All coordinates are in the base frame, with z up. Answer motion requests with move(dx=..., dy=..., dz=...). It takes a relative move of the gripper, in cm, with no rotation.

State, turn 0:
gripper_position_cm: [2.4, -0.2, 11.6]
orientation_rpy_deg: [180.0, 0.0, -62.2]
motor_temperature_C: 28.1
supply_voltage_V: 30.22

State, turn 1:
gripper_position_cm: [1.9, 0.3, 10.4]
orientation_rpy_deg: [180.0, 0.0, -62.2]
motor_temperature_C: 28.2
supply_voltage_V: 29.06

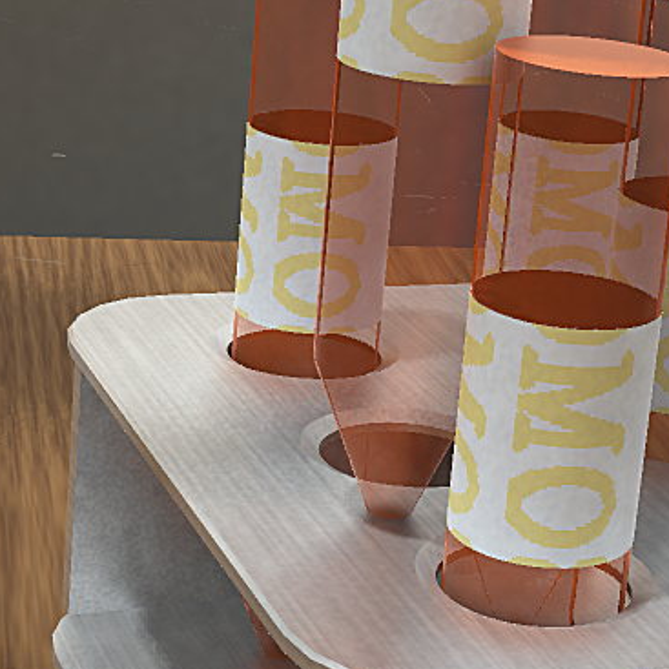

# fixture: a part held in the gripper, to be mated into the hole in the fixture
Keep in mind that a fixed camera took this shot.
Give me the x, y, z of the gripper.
[1.9, 0.3, 10.4]
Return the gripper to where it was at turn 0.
move(dx=0.5, dy=-0.5, dz=1.2)
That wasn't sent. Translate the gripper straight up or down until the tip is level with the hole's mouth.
move(dx=0.0, dy=0.0, dz=0.0)
